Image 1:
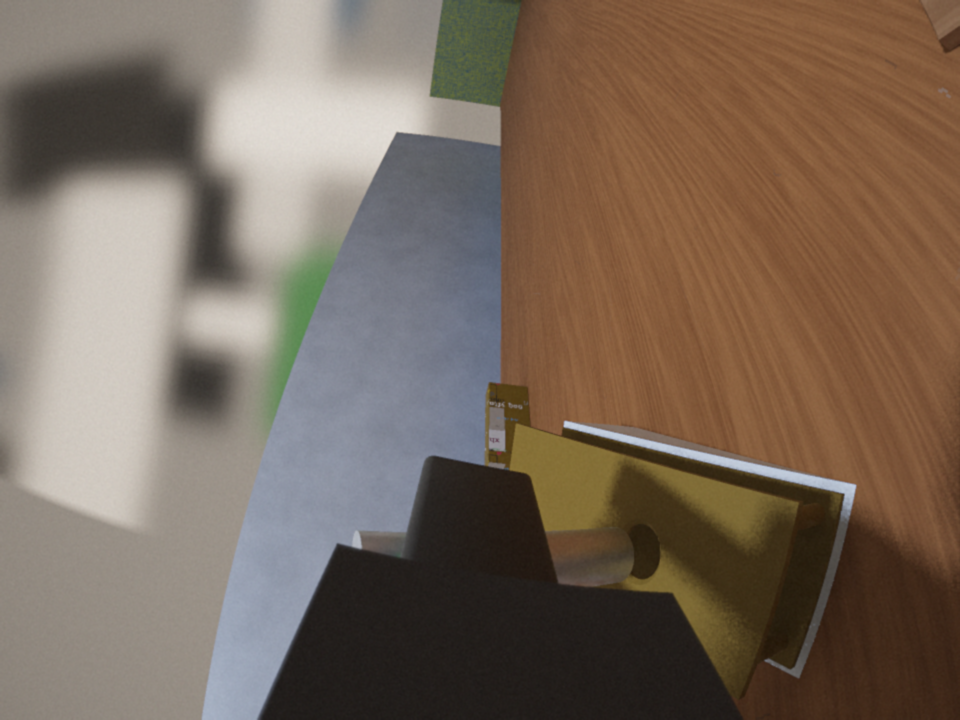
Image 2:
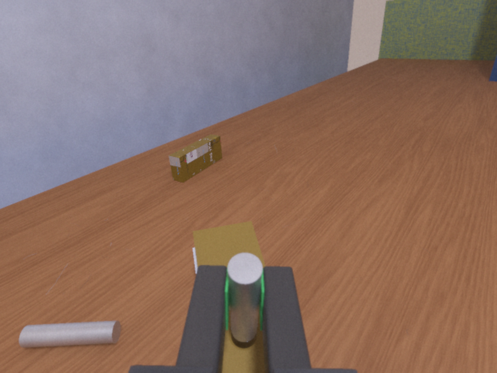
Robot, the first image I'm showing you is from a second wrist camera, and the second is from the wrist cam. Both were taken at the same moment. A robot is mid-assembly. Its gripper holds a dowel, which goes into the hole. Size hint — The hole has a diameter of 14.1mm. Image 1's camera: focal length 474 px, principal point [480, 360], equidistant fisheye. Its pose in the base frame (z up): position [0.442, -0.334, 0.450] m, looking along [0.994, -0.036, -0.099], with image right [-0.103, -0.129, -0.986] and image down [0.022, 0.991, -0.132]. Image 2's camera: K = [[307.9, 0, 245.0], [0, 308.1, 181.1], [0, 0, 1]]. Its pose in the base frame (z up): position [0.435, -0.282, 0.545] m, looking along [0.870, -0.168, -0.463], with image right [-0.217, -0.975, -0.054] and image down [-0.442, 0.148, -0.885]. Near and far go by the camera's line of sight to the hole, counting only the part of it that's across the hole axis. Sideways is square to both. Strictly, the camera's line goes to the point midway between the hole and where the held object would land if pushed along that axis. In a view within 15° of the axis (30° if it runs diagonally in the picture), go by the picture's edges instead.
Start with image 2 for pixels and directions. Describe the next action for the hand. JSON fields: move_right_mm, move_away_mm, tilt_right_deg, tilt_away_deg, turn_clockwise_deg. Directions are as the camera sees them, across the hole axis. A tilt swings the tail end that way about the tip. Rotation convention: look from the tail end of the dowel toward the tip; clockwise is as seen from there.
{"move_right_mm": -0.1, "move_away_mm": 0.0, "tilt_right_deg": 0, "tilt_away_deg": 0, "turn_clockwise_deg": 0}
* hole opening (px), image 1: [637, 552]
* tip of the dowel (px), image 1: [615, 554]
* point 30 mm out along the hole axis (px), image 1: [531, 562]
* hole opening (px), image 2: [243, 333]
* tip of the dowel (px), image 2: [244, 328]
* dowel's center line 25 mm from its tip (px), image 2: [244, 307]
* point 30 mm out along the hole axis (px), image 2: [244, 309]
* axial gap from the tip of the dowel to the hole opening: 7.2 mm
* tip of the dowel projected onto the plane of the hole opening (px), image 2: [244, 333]
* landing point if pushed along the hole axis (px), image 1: [637, 551]

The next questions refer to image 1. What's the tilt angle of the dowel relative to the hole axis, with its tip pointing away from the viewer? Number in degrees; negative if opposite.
0
